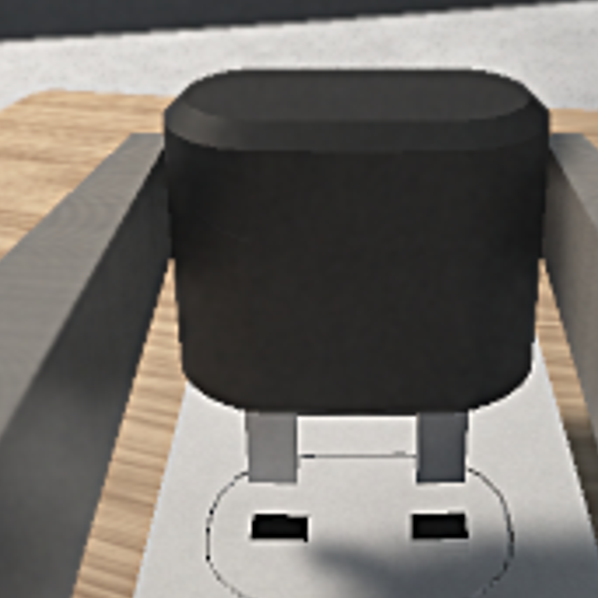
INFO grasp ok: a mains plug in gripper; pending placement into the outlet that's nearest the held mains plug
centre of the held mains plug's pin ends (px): [356, 477]
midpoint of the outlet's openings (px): [359, 528]
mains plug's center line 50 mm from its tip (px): [356, 137]
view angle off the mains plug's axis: 49°
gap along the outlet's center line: 9.7 mm

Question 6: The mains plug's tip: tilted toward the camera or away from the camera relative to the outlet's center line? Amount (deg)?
0°

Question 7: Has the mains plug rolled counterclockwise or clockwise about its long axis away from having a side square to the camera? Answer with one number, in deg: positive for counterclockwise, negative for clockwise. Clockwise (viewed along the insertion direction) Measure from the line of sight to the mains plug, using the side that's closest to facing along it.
0

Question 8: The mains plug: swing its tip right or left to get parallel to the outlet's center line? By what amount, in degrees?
right, 1°

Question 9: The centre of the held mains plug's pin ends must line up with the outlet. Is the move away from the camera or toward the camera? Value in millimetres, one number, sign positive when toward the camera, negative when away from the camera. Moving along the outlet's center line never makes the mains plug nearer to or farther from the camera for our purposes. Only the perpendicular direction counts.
0.0
